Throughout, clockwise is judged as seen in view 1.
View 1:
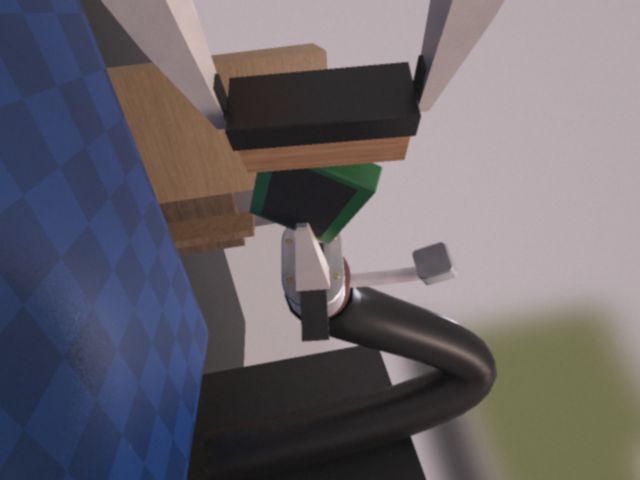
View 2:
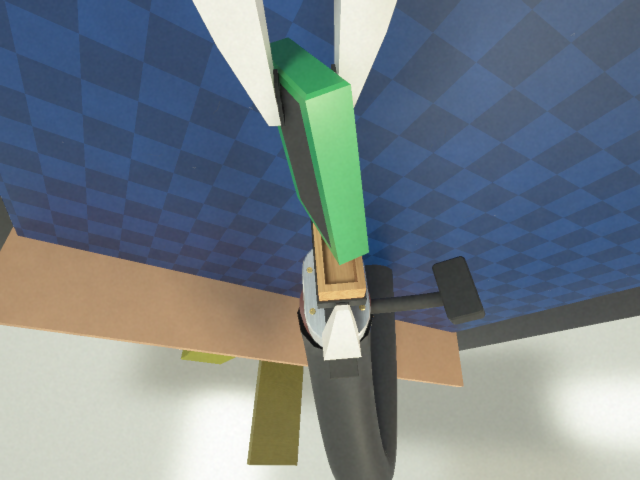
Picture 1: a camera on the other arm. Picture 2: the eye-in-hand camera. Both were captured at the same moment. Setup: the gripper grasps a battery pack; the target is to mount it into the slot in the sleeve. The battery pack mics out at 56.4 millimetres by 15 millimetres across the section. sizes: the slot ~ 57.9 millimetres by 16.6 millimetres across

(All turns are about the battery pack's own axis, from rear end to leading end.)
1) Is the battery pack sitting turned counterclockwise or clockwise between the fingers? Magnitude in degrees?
Clockwise, 19 deg
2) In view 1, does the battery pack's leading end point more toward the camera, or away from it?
Toward
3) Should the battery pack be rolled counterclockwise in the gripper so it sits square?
Yes
